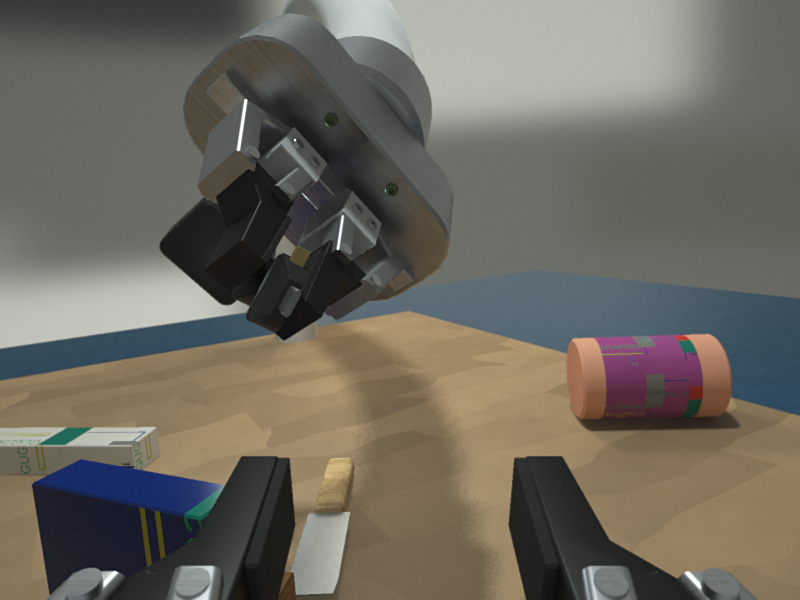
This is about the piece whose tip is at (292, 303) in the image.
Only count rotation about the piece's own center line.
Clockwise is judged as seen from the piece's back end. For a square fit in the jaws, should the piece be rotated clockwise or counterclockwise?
Counterclockwise

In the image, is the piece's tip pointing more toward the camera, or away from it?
Toward
